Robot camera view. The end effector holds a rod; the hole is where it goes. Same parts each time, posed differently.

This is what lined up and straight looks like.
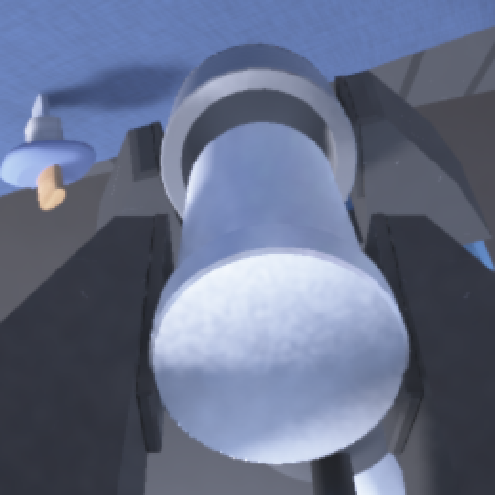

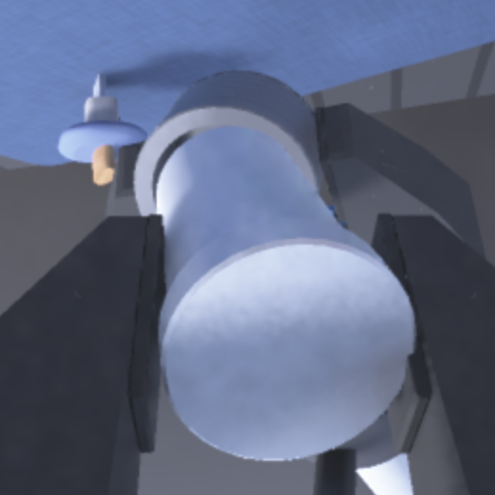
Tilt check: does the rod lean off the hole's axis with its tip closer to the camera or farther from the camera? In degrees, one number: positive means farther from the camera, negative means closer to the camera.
11.6
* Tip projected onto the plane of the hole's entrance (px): [241, 158]

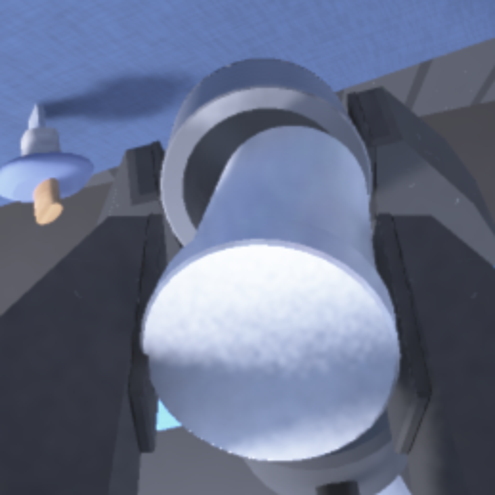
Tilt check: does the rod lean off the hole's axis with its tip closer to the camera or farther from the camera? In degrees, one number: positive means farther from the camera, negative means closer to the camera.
2.5
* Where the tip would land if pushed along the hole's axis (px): [292, 188]

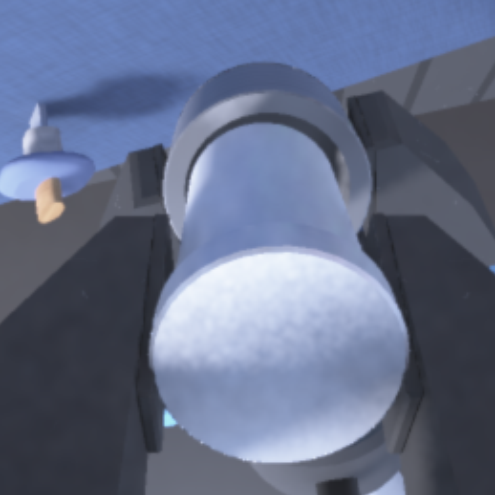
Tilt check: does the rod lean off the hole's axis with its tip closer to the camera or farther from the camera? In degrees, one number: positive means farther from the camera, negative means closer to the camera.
0.4
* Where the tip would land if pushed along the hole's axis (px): [261, 183]

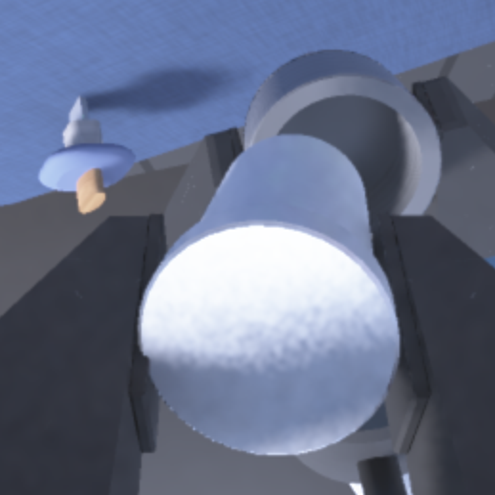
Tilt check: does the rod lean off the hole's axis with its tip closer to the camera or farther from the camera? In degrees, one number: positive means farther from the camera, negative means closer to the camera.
7.6
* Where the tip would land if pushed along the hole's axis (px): [287, 175]

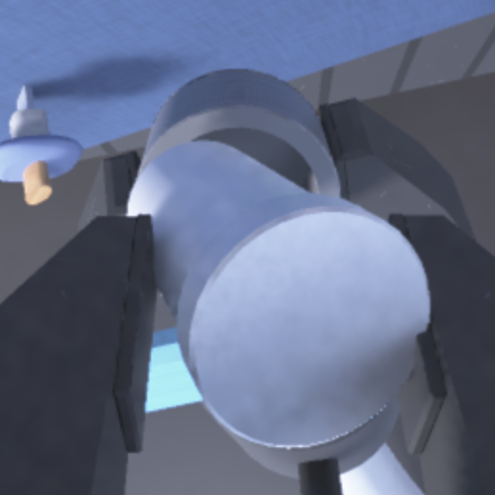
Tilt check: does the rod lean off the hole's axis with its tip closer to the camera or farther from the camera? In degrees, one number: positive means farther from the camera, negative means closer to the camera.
12.1
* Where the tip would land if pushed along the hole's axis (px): [198, 197]

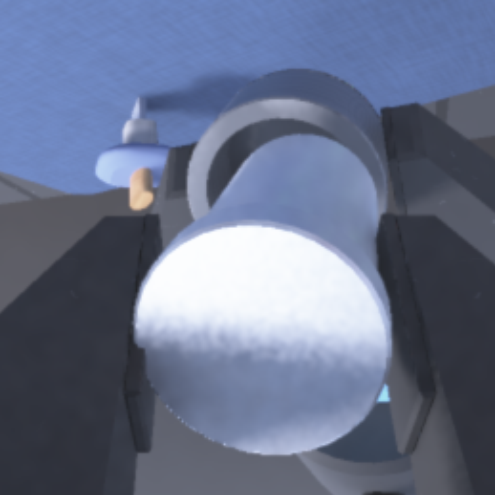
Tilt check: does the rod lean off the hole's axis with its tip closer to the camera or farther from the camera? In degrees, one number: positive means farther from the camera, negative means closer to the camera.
5.3
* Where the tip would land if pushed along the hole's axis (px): [308, 188]

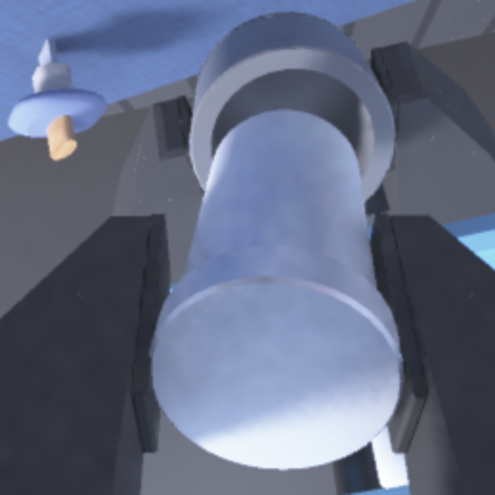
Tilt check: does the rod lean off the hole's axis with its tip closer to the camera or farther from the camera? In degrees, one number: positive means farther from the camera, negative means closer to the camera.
1.0
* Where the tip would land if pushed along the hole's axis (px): [282, 152]
